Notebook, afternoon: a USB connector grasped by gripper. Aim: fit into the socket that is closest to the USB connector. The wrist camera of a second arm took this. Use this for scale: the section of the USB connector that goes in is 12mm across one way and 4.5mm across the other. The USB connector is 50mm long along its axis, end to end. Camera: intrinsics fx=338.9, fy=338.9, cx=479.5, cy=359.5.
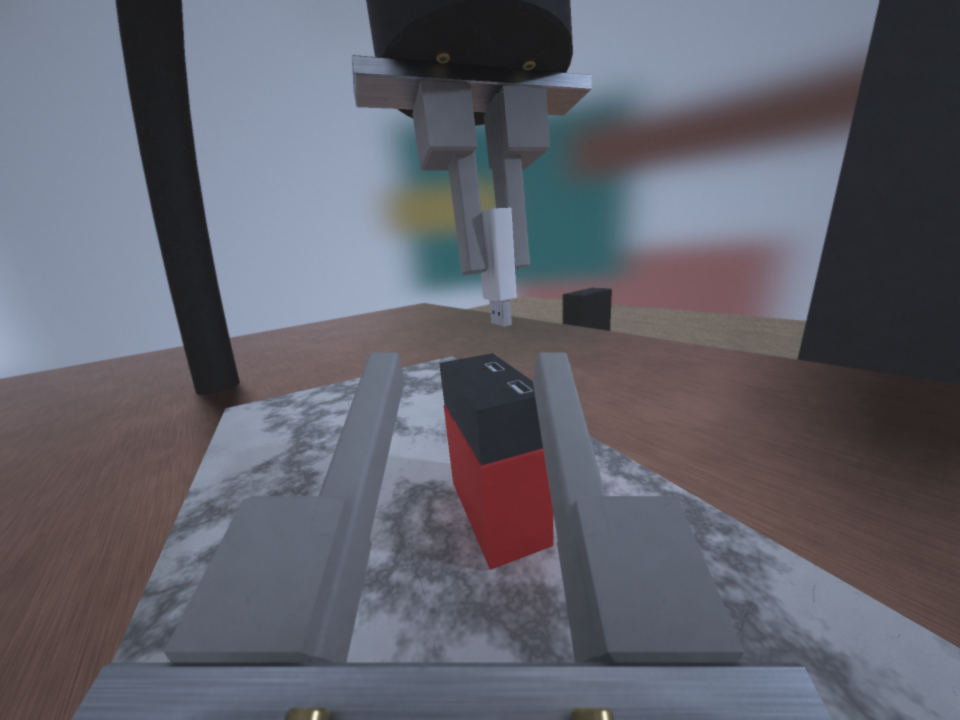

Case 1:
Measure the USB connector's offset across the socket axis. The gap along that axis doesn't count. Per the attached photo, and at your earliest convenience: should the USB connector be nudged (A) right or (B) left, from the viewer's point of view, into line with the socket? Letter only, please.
B
